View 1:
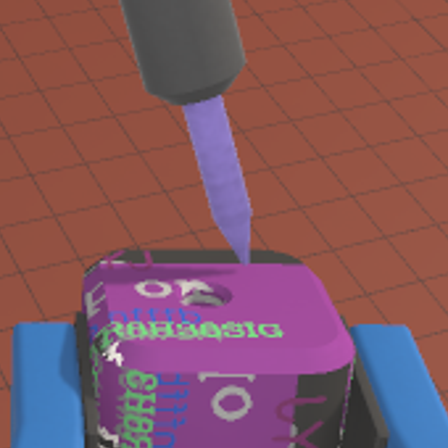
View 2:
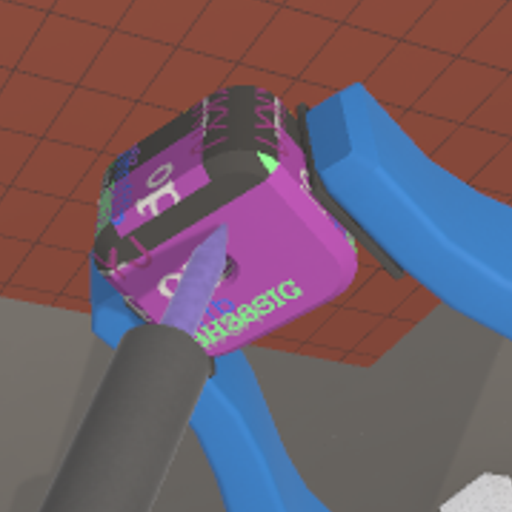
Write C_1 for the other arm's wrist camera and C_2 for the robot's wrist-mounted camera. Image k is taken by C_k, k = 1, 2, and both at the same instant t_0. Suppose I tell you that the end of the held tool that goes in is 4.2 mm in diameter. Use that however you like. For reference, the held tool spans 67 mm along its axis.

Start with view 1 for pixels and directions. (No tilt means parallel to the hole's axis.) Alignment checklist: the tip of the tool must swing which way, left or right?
left
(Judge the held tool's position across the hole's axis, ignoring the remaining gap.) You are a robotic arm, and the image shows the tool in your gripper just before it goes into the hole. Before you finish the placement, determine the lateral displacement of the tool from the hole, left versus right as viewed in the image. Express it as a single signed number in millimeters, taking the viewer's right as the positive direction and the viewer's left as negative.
+4.1 mm
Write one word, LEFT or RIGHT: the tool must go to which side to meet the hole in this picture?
LEFT
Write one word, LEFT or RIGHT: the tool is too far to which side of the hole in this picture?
RIGHT
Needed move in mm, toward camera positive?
6.5 mm
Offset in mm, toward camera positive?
-6.5 mm
